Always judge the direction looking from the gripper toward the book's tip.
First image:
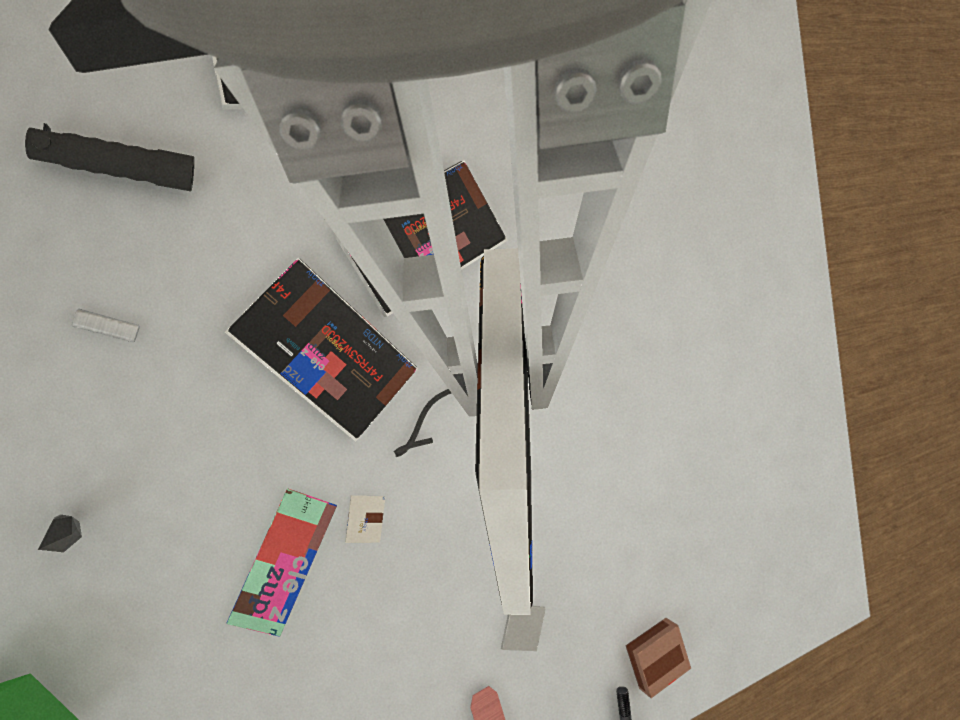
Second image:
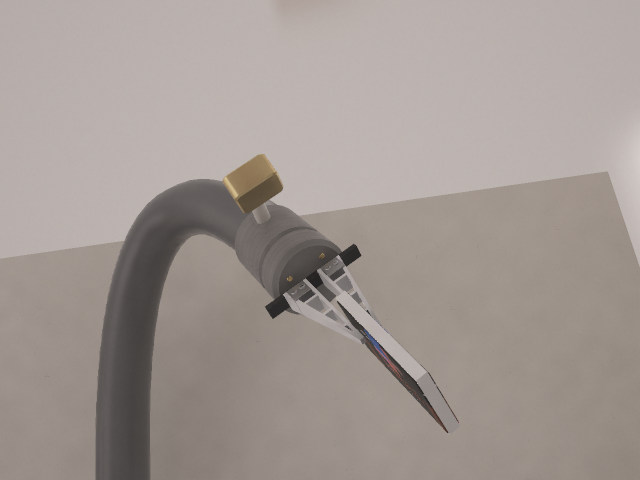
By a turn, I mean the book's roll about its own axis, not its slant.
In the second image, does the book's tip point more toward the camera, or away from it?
Toward
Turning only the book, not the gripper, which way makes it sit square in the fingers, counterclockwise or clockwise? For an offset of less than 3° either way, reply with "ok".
Counterclockwise
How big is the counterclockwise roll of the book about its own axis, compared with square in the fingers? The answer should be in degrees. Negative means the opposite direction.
-4.9
